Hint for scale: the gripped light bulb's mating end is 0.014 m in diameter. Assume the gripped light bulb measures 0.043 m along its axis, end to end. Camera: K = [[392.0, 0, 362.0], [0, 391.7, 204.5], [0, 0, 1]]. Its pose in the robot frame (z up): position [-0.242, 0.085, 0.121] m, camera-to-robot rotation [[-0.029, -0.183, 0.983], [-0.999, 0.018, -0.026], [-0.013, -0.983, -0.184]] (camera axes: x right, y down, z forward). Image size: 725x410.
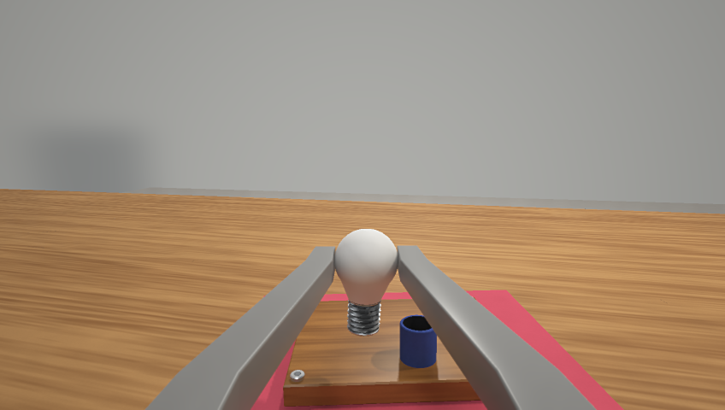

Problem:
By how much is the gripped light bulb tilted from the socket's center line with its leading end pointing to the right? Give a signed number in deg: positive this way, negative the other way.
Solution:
-3
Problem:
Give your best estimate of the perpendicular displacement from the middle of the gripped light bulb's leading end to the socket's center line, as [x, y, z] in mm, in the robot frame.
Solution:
[16.6, -26.3, 0.0]
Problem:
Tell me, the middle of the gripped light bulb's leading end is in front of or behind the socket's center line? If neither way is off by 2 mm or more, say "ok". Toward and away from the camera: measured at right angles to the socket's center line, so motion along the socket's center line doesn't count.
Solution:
In front
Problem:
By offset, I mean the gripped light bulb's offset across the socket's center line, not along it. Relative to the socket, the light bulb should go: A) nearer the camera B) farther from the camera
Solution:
B
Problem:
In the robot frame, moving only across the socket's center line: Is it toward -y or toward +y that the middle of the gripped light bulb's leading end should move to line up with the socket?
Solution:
-y
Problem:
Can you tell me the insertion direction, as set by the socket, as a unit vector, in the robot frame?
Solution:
[0.00, 0.00, -1.00]
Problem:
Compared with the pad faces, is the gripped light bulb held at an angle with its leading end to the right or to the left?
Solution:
Left
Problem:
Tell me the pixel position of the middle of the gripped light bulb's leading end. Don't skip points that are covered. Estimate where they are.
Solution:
(363, 328)
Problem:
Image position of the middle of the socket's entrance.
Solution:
(418, 323)
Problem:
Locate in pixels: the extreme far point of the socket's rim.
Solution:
(417, 315)
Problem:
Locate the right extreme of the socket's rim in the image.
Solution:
(434, 323)
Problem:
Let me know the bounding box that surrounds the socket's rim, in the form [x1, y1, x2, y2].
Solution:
[402, 315, 434, 330]
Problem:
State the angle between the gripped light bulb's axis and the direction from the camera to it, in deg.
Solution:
62°
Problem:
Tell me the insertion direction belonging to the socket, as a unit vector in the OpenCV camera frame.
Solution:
[0.01, 0.98, 0.18]
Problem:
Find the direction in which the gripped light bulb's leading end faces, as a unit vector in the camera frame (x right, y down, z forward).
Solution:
[-0.04, 0.98, 0.18]
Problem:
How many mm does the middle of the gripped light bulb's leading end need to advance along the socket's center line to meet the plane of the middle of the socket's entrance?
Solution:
6.8 mm
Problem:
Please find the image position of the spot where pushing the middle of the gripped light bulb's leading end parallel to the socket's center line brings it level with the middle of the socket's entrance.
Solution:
(363, 343)
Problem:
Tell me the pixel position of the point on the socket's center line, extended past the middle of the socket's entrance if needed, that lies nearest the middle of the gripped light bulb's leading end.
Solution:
(418, 309)
